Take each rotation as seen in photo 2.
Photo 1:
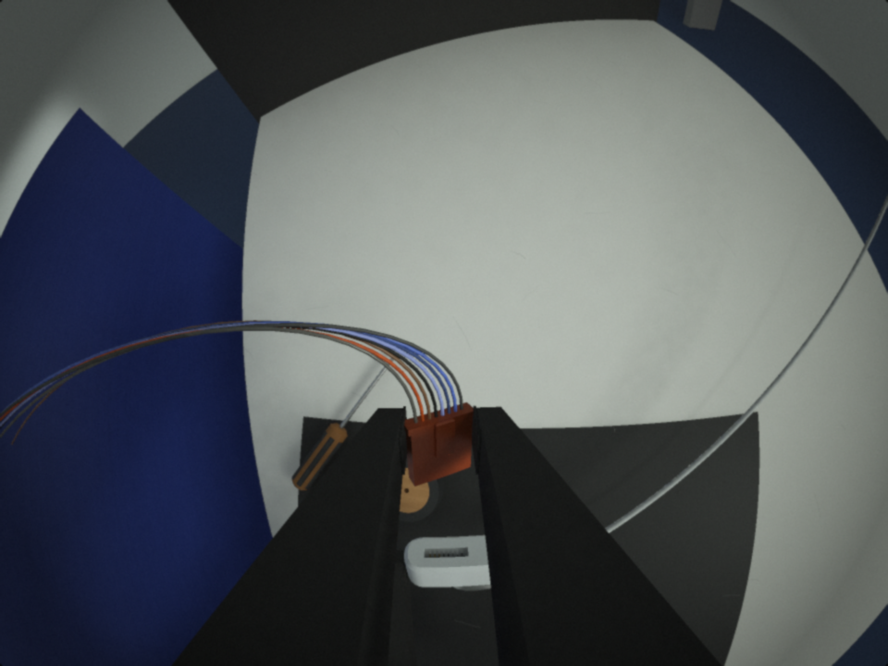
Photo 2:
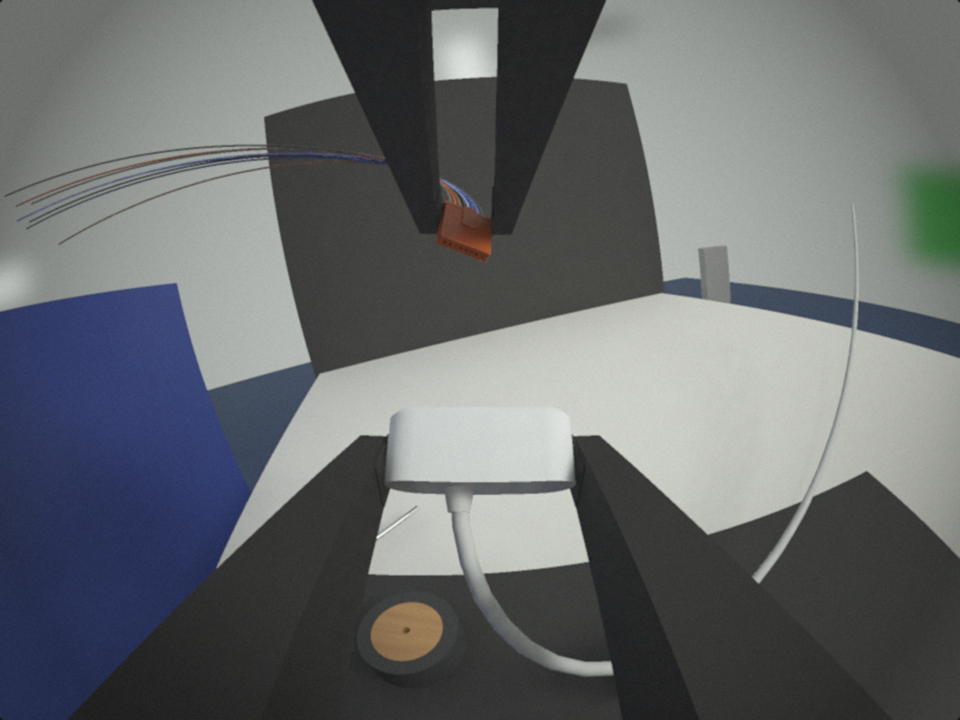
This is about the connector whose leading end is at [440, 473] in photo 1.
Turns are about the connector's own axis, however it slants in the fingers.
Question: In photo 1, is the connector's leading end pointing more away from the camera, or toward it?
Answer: away
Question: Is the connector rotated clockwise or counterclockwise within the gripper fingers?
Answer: clockwise
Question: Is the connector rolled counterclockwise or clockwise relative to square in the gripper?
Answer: clockwise
